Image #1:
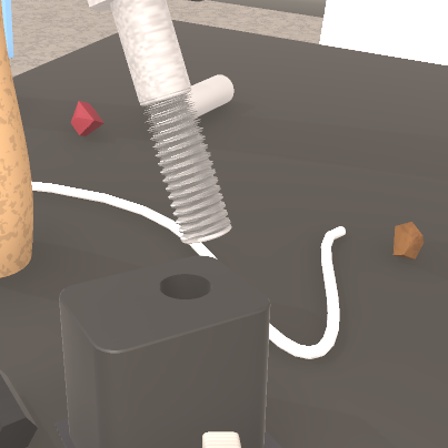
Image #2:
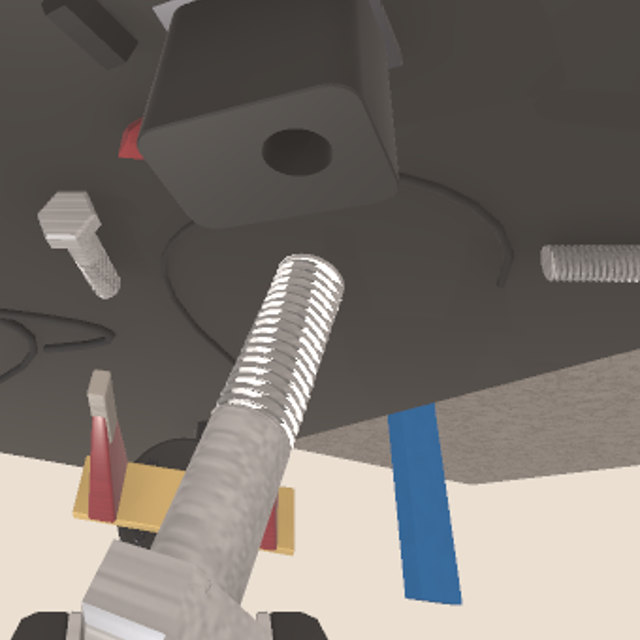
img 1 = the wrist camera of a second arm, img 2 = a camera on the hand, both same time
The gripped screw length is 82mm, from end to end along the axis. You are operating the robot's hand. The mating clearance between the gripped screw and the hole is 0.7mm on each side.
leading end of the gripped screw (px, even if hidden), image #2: (311, 278)
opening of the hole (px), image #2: (296, 153)
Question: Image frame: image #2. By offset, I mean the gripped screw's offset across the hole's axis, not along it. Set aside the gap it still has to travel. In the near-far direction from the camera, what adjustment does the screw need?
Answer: Move it nearer the camera.
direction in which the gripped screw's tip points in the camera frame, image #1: [0.29, 0.95, 0.12]
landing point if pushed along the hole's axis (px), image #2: (313, 194)
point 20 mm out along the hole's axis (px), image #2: (293, 218)
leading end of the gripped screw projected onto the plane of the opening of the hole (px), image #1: (206, 309)
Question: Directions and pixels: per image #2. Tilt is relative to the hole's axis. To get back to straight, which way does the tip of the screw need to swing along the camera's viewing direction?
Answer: Toward the camera
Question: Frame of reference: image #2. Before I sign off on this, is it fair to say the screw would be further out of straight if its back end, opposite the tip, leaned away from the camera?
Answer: No
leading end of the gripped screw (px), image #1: (206, 235)
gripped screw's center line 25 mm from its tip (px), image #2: (279, 361)
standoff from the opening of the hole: 25.1 mm
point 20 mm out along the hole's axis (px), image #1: (185, 230)
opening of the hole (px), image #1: (185, 286)
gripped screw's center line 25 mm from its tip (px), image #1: (182, 154)
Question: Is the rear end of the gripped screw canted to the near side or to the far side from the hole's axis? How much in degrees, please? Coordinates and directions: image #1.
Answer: 11.1 deg to the far side
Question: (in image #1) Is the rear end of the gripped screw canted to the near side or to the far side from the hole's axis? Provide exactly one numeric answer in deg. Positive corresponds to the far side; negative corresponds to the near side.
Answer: 11.1
